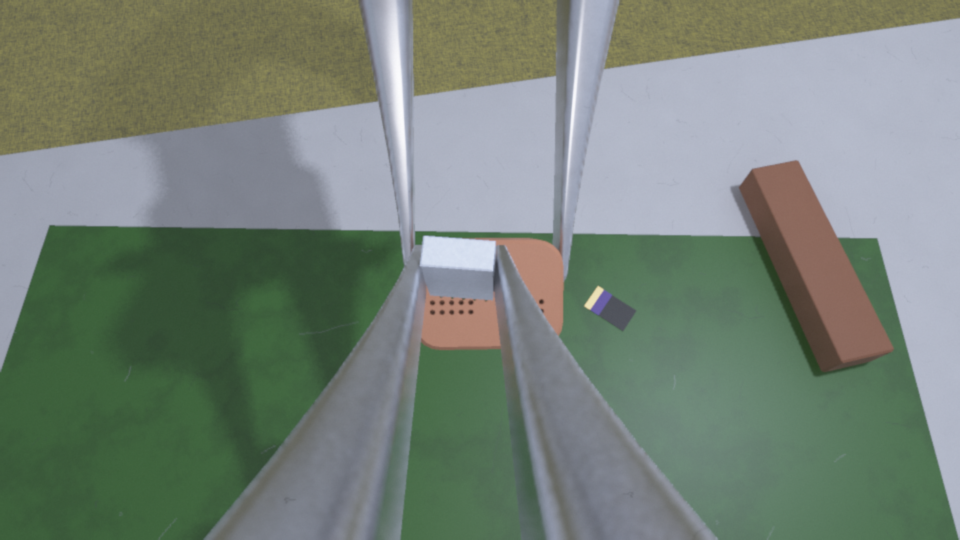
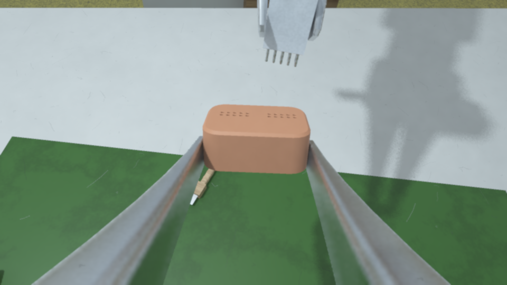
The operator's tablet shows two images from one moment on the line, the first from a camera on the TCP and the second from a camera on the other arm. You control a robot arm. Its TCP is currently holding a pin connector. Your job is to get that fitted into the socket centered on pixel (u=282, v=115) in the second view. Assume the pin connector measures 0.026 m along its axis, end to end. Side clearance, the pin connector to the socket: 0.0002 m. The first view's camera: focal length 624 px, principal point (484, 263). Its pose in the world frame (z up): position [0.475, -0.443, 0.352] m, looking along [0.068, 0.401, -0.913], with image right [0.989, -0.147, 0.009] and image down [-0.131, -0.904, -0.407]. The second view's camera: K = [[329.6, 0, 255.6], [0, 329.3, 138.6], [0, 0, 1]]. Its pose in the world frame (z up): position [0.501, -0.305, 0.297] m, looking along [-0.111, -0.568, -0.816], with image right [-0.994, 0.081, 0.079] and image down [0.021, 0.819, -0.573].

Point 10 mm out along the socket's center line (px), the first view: (452, 313)
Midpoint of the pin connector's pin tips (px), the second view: (280, 61)
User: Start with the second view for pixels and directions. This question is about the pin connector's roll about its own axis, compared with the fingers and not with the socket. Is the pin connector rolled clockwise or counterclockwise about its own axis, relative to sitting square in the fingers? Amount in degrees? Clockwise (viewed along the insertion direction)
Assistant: 6 degrees clockwise
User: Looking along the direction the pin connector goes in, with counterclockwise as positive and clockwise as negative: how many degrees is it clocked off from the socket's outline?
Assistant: -6°
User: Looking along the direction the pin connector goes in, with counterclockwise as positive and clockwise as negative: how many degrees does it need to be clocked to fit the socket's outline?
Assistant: 6°
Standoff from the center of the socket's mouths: 23 mm
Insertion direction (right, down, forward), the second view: [-0.03, 0.89, 0.45]
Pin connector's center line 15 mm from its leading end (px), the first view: (460, 271)
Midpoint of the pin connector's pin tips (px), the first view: (464, 292)
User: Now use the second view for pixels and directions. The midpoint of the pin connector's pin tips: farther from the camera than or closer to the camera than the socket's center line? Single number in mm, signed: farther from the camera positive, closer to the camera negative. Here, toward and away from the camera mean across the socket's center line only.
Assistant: -7
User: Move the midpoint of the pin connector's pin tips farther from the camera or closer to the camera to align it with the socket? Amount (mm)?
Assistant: 7 mm farther
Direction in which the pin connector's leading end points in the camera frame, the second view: [-0.11, 0.64, 0.76]
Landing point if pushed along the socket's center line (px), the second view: (276, 122)
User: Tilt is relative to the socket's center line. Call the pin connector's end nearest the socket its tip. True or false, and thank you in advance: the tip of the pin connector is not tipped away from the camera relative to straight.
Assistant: False
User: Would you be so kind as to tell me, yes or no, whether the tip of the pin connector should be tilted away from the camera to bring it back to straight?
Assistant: No
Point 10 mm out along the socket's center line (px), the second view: (283, 91)
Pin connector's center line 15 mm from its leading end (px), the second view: (288, 22)
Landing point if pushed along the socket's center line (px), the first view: (460, 281)
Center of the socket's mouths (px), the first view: (451, 307)
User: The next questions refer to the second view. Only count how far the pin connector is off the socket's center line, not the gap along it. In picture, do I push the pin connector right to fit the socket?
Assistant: Yes
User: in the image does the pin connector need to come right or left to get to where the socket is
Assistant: right
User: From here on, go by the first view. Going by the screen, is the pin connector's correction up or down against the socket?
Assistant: The correction is down on the screen.
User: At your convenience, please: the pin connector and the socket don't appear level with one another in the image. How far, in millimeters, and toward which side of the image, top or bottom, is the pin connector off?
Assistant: Toward the top, 7 mm
